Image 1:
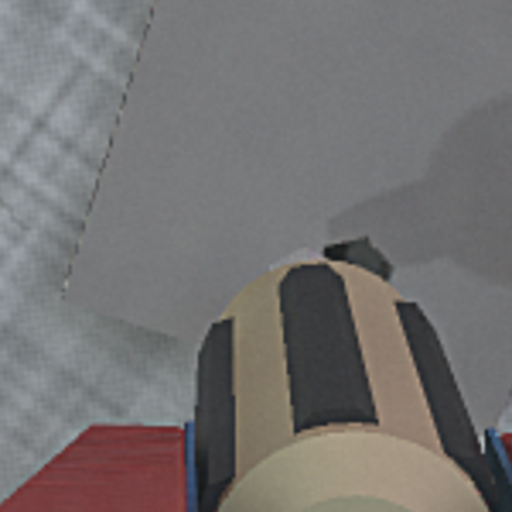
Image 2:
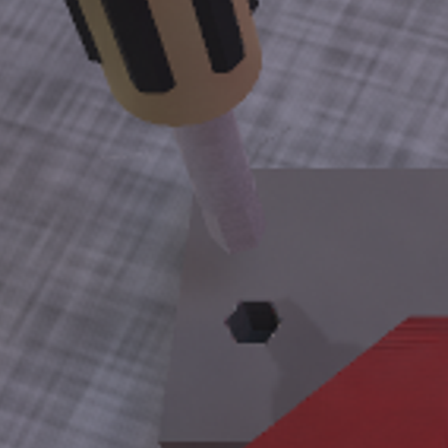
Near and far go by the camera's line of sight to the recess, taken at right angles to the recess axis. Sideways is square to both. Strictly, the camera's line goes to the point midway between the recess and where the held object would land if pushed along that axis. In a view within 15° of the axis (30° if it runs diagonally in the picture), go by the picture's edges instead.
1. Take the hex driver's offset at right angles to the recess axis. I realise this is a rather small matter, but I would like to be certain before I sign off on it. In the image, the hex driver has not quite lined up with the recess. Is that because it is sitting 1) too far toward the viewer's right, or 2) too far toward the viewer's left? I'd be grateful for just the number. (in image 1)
2
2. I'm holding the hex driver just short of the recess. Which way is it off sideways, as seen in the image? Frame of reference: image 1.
Left.
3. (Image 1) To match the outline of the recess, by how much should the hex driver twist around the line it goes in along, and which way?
Clockwise, 17°.
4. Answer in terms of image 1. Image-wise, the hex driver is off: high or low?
High
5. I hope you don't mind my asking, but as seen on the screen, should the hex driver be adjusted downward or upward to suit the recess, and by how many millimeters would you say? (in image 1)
Downward, 2.0 mm
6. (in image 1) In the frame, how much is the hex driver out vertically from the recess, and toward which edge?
2.0 mm, toward the top edge
